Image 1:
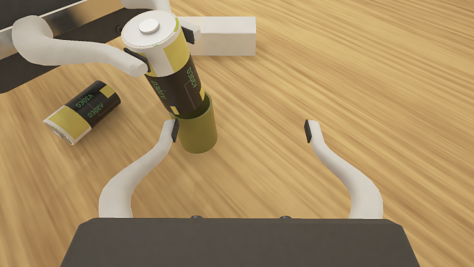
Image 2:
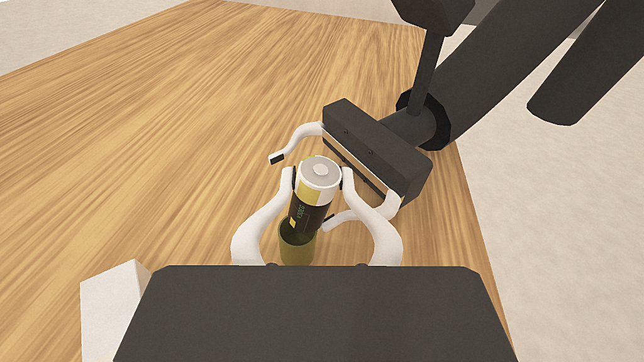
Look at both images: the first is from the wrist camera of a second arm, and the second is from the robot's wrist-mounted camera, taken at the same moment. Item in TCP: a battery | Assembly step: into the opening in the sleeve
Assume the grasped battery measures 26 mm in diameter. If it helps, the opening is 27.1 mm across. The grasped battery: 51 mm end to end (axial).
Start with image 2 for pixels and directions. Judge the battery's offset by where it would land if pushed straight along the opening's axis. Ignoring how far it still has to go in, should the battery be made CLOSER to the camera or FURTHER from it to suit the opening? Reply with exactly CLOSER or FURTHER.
CLOSER
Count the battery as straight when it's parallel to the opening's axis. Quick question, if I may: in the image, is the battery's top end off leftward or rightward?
It is off 8.3° rightward.
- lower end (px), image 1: [183, 97]
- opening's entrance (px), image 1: [190, 103]
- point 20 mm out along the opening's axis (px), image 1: [184, 81]
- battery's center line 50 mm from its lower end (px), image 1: [149, 27]
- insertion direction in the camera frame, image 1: [0.01, 0.60, 0.80]
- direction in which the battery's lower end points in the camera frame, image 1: [0.09, 0.50, 0.86]
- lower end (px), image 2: [305, 216]
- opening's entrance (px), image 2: [297, 229]
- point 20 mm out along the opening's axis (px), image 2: [297, 214]
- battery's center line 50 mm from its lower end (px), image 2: [320, 170]
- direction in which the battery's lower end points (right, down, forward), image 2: [-0.21, 0.66, 0.72]
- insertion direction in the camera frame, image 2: [-0.07, 0.68, 0.73]
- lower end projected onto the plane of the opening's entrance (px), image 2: [305, 225]
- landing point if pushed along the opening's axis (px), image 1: [187, 110]
